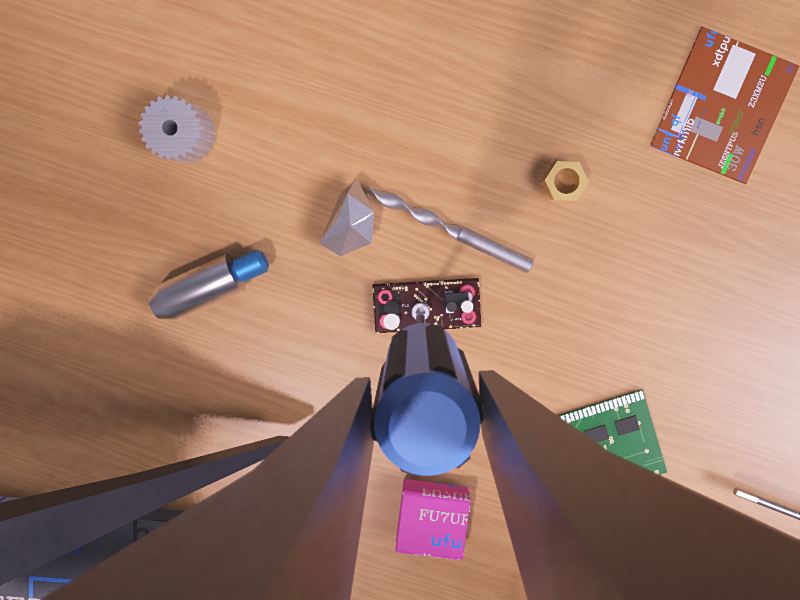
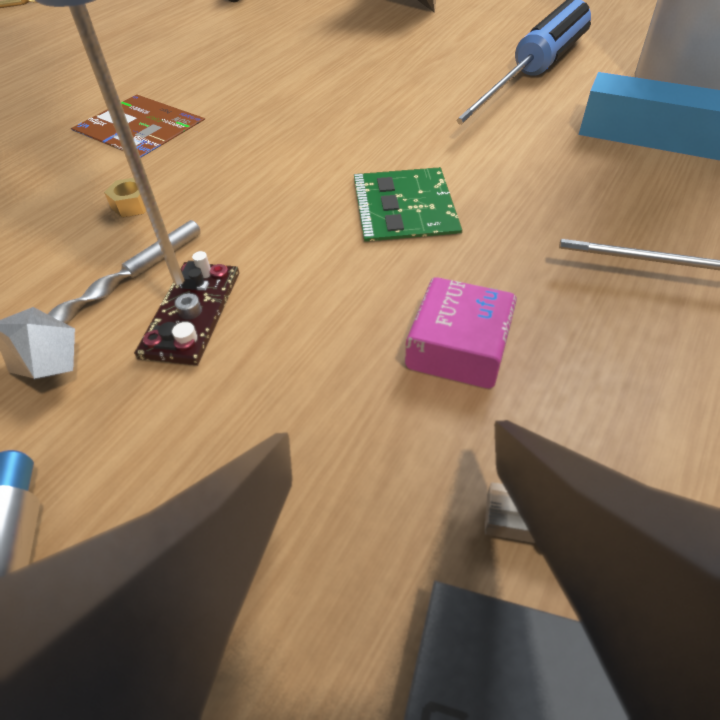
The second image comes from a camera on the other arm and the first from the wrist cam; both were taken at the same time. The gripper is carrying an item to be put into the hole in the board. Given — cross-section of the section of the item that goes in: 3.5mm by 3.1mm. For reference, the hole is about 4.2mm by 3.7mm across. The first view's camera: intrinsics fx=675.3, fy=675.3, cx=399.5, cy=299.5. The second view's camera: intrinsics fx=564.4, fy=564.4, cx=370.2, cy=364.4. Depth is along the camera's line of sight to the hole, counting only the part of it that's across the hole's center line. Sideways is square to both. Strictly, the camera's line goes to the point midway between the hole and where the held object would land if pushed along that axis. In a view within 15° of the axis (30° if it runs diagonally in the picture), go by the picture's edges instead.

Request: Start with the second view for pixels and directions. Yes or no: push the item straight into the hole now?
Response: Yes. It's lined up and straight, so push it straight in.
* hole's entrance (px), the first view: (420, 312)
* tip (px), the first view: (420, 315)
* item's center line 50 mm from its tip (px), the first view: (421, 336)
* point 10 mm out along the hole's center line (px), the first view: (420, 315)
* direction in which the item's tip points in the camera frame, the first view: [0.02, -0.12, 0.99]
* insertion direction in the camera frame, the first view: [0.02, -0.12, 0.99]
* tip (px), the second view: (179, 281)
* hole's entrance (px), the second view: (186, 300)
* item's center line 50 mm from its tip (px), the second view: (126, 139)
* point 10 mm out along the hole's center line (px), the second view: (177, 278)
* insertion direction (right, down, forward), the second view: [0.02, 0.64, 0.77]
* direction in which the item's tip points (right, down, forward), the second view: [0.02, 0.64, 0.77]
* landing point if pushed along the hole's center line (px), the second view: (186, 300)
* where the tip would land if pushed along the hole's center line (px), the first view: (420, 312)
